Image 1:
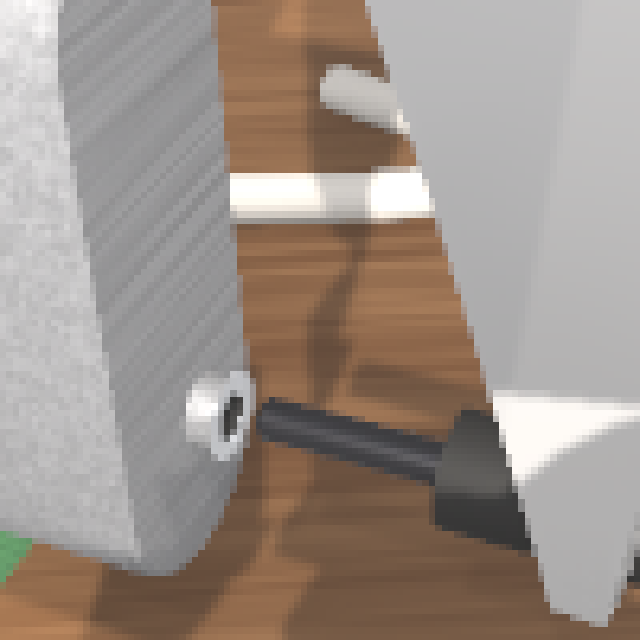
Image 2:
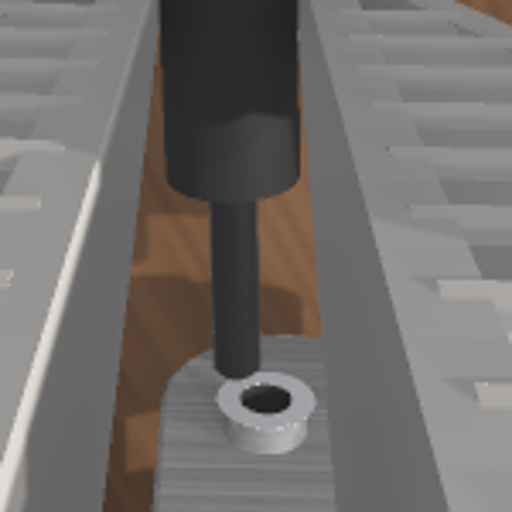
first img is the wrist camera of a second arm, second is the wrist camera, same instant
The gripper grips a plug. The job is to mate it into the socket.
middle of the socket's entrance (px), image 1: (231, 416)
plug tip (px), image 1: (261, 416)
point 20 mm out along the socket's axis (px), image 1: (442, 475)
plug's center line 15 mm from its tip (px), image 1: (419, 458)
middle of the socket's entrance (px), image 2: (266, 399)
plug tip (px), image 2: (237, 371)
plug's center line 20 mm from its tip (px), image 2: (232, 151)
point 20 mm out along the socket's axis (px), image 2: (272, 181)
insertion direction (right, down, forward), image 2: [-0.01, 0.95, 0.31]
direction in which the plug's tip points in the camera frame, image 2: [0.03, 0.96, 0.29]
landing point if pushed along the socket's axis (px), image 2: (236, 388)
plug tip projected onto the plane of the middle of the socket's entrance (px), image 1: (245, 412)

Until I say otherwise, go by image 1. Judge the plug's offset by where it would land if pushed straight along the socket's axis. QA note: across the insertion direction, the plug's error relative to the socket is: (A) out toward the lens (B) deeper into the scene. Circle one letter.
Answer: B

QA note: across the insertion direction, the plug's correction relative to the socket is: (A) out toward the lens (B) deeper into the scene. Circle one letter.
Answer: A

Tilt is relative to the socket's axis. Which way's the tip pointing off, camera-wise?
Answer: Toward the camera.

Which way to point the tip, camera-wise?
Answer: Away from the camera.
